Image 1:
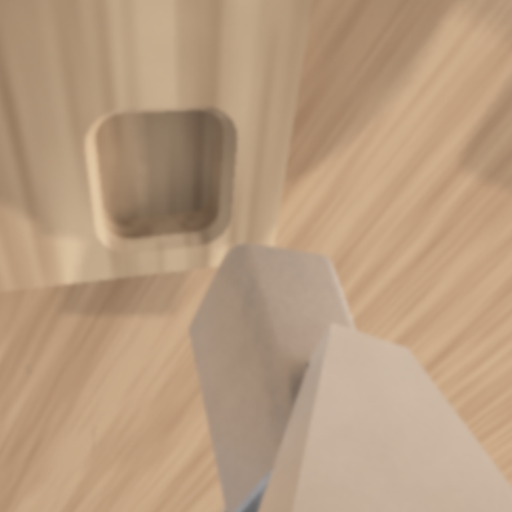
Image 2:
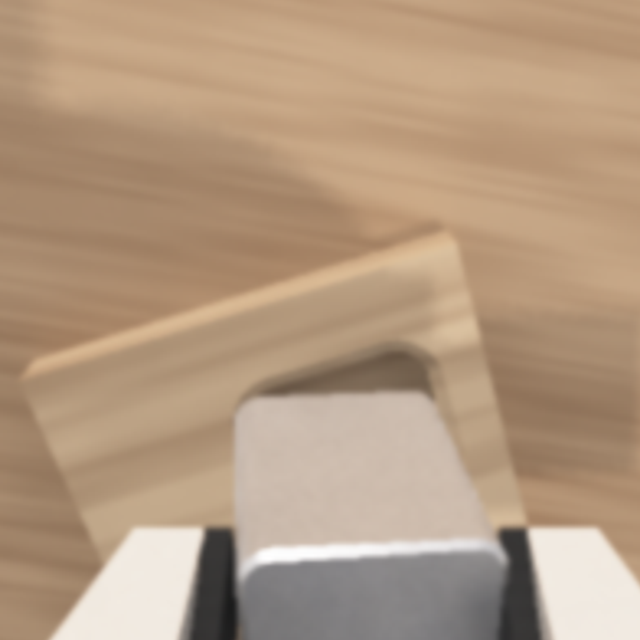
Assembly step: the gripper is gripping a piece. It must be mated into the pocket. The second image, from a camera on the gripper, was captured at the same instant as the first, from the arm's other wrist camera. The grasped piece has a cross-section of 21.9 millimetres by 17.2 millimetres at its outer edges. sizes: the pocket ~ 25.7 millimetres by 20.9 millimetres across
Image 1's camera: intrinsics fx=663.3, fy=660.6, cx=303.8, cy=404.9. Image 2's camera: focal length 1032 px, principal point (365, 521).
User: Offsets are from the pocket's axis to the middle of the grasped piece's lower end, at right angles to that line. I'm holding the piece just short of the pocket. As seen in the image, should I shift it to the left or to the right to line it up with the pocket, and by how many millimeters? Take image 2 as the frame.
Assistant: To the right, 2 mm
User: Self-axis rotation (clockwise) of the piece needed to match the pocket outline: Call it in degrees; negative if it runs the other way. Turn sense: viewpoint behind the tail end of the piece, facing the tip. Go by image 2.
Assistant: -17
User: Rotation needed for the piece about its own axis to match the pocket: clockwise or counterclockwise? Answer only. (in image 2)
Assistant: counterclockwise
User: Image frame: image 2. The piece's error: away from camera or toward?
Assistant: Toward the camera.
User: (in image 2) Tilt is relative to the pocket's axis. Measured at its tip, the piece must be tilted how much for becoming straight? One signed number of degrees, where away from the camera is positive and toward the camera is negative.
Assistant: +3°
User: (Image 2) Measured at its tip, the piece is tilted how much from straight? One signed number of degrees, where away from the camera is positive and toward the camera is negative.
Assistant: -3°
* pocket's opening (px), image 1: (164, 186)
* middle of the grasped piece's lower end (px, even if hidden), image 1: (257, 296)
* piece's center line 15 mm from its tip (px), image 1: (279, 375)
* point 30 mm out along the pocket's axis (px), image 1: (206, 315)
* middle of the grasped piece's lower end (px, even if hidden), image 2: (336, 465)
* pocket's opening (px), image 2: (351, 443)
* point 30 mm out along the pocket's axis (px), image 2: (362, 540)
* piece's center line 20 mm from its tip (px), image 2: (356, 556)
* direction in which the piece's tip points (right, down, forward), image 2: [-0.12, -0.47, 0.88]
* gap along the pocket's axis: 28 mm
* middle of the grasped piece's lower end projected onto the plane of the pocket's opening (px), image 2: (330, 386)
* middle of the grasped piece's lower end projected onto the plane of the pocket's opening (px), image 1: (213, 180)
